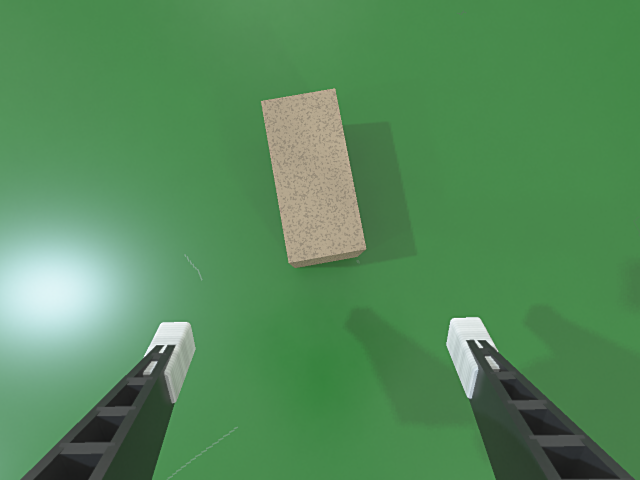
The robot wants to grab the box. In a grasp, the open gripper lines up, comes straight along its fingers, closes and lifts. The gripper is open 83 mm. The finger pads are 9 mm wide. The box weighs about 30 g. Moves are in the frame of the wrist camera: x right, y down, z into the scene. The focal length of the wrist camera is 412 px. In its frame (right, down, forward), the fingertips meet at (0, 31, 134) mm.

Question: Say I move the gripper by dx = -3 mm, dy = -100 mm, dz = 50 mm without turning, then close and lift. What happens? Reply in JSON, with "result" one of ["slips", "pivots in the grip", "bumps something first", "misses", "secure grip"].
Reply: {"result": "misses"}
